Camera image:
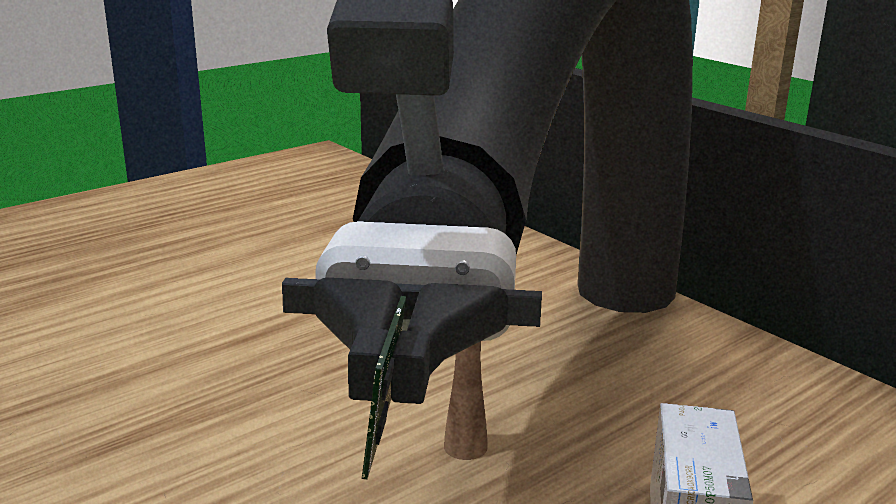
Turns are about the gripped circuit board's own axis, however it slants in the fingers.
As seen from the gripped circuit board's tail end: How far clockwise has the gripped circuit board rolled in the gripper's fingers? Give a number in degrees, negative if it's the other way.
-7
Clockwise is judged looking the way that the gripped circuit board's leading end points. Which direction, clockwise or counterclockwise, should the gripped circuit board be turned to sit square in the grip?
clockwise
